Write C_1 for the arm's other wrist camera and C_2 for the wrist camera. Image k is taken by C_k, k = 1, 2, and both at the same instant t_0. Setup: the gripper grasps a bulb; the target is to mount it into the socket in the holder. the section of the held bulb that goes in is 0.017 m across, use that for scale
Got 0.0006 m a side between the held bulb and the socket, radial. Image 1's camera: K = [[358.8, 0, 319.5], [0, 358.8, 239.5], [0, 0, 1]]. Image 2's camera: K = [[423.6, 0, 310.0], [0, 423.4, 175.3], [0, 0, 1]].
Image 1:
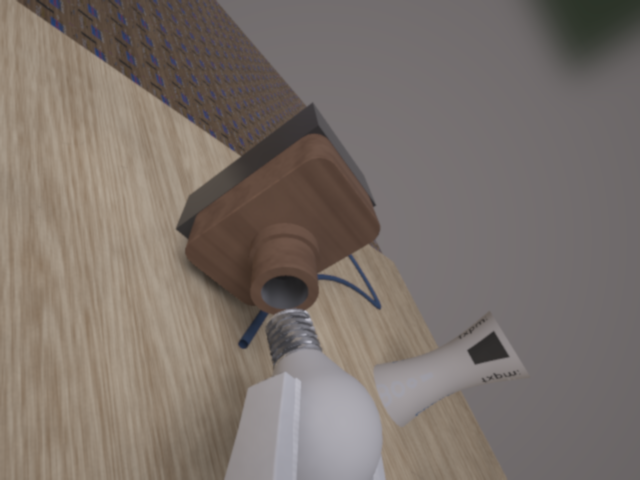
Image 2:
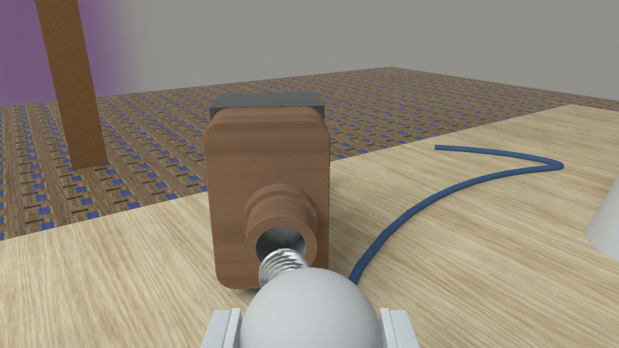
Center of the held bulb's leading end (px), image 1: (288, 323)

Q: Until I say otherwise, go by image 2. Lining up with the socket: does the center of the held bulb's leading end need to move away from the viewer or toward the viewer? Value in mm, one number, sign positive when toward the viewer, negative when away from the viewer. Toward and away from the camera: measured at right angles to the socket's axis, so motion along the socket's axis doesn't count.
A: -1
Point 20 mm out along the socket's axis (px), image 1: (285, 334)
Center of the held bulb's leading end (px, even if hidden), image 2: (283, 271)
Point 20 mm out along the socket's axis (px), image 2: (281, 282)
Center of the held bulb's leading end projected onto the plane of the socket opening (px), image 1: (287, 292)

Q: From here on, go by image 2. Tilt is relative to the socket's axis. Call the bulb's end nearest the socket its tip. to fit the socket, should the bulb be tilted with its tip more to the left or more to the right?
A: right

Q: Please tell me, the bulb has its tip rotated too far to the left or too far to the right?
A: Too far to the left.
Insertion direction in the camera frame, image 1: [-0.09, -0.60, 0.80]
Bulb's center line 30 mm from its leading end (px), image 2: (303, 322)

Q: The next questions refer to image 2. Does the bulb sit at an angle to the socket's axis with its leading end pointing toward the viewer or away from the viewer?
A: Away

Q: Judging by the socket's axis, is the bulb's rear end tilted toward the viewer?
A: Yes
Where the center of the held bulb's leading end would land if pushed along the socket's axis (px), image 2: (282, 247)
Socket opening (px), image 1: (285, 292)
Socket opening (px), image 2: (281, 248)
